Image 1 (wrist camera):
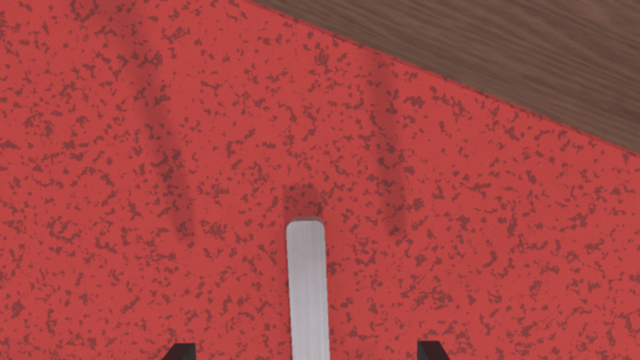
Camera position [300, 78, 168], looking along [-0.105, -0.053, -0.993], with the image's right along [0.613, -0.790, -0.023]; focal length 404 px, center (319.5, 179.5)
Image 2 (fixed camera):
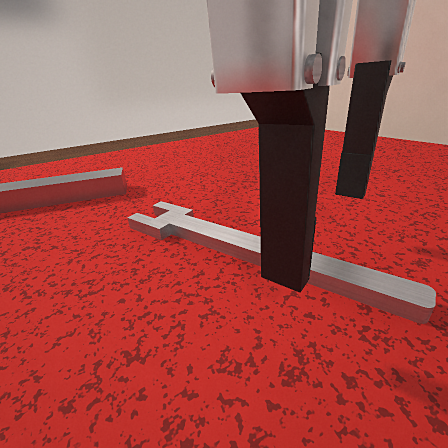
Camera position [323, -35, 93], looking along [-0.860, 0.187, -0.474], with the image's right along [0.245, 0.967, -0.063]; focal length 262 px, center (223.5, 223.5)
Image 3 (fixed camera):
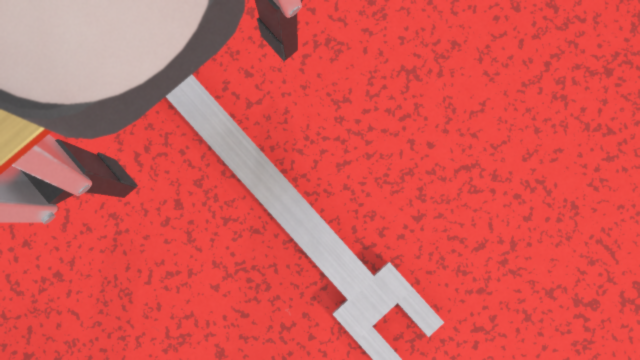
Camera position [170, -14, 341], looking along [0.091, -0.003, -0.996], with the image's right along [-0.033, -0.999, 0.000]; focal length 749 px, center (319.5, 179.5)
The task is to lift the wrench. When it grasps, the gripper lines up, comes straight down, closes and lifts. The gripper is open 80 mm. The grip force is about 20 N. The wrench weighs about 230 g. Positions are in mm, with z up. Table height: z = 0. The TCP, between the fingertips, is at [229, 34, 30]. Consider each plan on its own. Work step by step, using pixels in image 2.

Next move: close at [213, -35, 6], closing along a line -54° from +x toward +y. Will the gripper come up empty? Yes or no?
Open fingertips: [111, 327] and [230, 242]
Their height above the table: 6 mm
Way in: a finger hits the wrench at [240, 240].
Answer: Yes

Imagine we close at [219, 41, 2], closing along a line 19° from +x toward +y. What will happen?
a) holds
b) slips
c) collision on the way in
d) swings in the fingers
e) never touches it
Open fingertips: [270, 232] and [392, 302]
Their height above the table: 2 mm
Way in: a finger hits the wrench at [389, 296].
Answer: c

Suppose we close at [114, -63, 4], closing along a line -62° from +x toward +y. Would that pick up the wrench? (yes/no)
Open fingertips: [85, 228] and [176, 195]
Their height above the table: 4 mm
Way in: clear.
Between the pads: nothing. They close 3 mm to the side of it.
Answer: no

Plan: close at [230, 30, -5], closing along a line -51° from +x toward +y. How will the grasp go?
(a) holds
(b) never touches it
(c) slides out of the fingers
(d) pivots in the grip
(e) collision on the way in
Open fingertips: [276, 341] and [334, 250]
Their height above the table: -5 mm
Way in: a finger hits the table at [293, 342].
Answer: e

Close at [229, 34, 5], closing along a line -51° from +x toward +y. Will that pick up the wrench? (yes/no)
Open fingertips: [286, 320] and [341, 234]
Their height above the table: 5 mm
Way in: clear.
The fingers overlap it by 4 mm from their tips.
Width at the pads: 14 mm
Once gripped, the pads press on it head-on.
Weight: about 230 g
Center of mass: [233, 242], 54 mm horizontally from the middle of where it's gripped
The pads can hold that.
Answer: yes

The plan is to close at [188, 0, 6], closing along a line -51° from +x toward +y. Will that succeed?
Open fingertips: [188, 275] and [264, 215]
Their height above the table: 6 mm
Way in: clear.
The fingers overlap it by 3 mm from their tips.
Width at the pads: 15 mm
Once gripped, the pads press on it head-on.
Weight: about 230 g
Center of mass: [233, 242], 0 mm horizontally from the middle of where it's gripped
The pads can hold that.
Answer: Yes.
